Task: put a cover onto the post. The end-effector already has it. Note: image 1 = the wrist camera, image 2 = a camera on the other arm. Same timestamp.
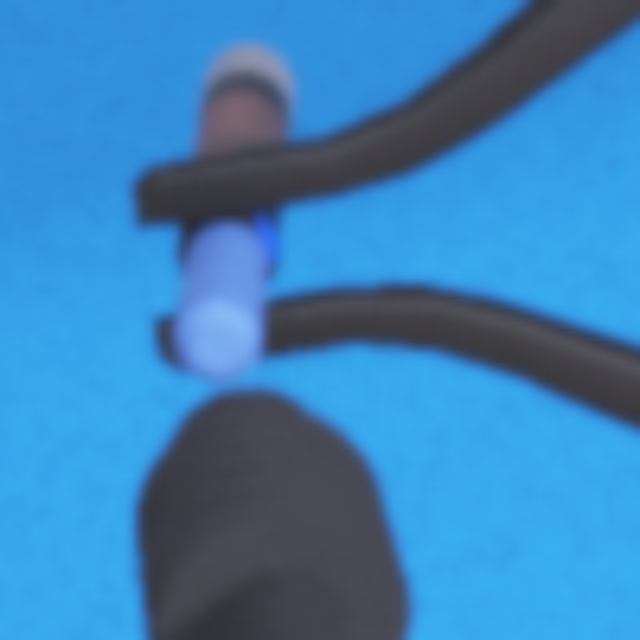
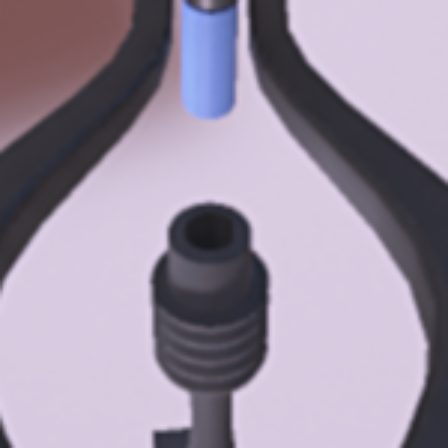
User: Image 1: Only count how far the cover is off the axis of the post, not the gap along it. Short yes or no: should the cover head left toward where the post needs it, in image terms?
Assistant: Yes
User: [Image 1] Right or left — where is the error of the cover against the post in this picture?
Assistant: Right
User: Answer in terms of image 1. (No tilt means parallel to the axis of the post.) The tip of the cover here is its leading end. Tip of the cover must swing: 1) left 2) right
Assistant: 2
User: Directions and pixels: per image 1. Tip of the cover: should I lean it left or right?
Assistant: Right.
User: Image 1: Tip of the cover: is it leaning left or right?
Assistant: Left.
